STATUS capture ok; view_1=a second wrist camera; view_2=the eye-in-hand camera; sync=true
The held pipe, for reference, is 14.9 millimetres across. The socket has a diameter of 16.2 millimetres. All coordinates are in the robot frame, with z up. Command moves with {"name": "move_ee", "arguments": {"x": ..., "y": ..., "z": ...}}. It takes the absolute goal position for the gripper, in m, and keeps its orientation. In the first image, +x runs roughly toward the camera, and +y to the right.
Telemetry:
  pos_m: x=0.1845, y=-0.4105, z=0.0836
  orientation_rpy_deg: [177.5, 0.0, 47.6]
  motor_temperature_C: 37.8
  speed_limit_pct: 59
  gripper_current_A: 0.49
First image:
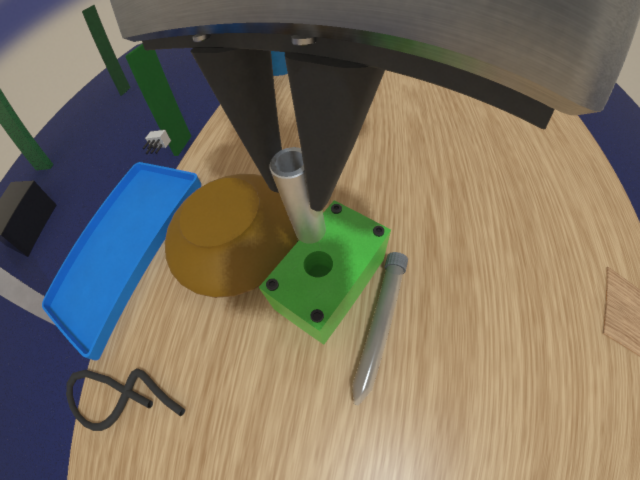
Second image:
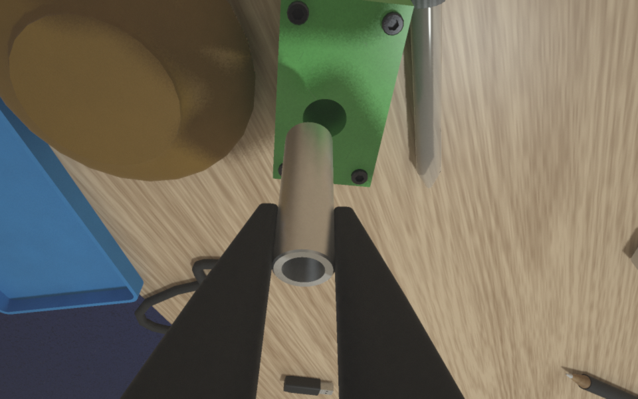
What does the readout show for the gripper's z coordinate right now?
0.0836 m
